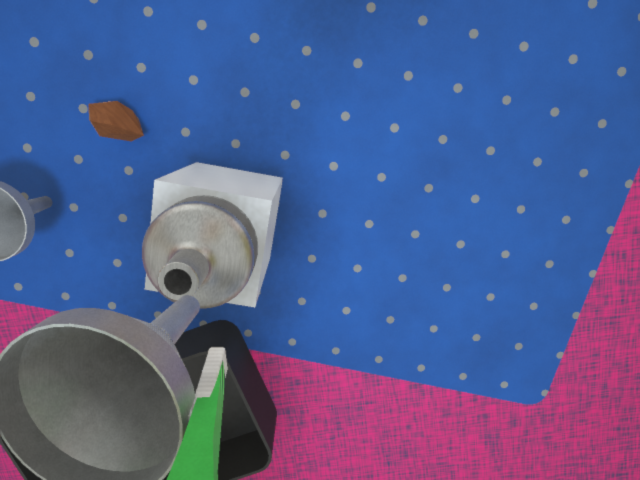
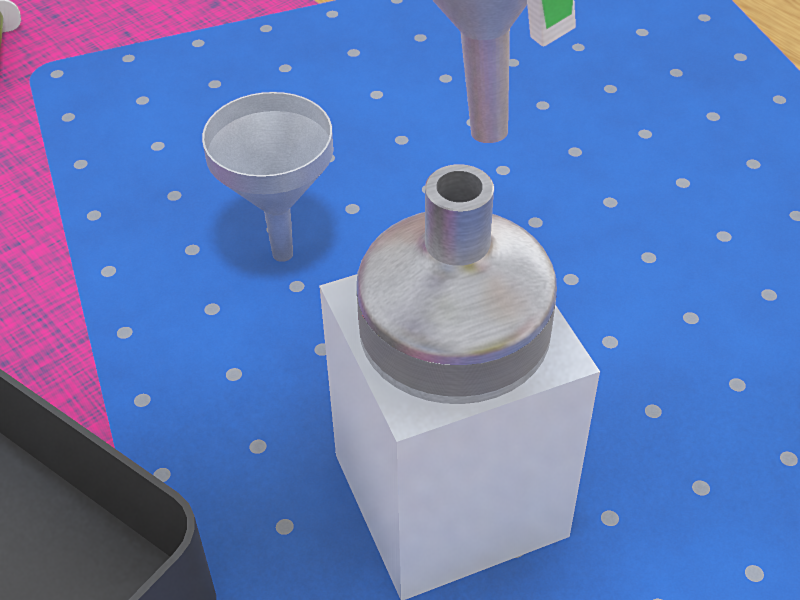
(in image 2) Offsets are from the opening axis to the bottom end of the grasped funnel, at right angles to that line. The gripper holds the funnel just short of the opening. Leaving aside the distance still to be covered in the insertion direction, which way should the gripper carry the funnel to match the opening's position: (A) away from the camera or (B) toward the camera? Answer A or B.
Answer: A

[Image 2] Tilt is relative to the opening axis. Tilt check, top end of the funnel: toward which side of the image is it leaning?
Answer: Left

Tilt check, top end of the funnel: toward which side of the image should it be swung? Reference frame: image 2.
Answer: Right

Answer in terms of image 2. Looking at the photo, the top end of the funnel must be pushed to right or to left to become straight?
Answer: right

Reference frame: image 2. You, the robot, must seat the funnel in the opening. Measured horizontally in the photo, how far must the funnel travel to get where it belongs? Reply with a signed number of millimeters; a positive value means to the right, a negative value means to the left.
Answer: -7.7 mm

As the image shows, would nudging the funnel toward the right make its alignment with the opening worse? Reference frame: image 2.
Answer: Yes

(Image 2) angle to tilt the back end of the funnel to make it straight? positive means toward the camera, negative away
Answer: +5°

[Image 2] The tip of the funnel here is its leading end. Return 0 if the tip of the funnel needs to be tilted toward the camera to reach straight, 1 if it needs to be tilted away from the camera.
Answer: 1

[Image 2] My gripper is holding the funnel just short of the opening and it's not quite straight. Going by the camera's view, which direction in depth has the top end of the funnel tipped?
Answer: Away from the camera
